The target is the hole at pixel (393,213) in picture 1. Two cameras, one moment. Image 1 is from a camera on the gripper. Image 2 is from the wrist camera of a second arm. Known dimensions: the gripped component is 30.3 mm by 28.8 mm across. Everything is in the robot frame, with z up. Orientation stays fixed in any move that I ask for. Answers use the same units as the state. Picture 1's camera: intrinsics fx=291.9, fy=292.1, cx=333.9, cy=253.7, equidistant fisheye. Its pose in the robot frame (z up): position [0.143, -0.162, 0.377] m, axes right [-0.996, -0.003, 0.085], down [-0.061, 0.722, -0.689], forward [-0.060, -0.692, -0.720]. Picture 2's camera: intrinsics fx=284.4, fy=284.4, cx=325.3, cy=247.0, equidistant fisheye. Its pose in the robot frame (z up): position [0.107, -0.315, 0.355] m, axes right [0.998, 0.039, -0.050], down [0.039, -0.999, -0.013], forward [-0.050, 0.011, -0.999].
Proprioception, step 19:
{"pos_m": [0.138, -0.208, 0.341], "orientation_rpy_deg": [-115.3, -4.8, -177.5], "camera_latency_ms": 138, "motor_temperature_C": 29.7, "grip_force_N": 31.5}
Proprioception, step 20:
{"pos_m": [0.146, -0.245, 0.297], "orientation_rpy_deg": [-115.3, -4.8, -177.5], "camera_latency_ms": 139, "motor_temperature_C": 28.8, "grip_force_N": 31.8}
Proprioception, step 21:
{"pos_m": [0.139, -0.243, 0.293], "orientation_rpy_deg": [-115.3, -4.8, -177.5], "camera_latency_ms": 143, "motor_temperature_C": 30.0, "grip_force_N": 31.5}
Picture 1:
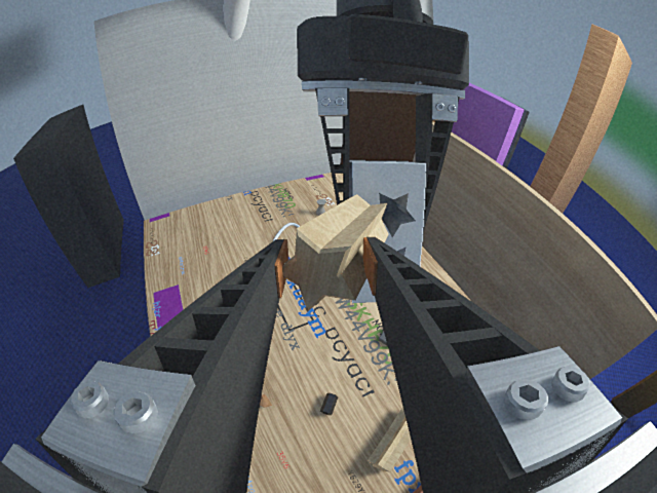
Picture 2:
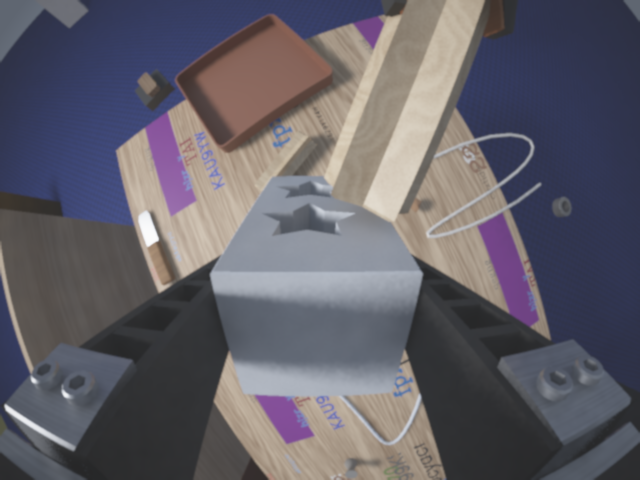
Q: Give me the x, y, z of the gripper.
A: [0.139, -0.243, 0.293]
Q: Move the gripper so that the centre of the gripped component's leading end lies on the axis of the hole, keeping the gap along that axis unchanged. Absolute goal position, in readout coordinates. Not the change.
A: [0.122, -0.245, 0.296]
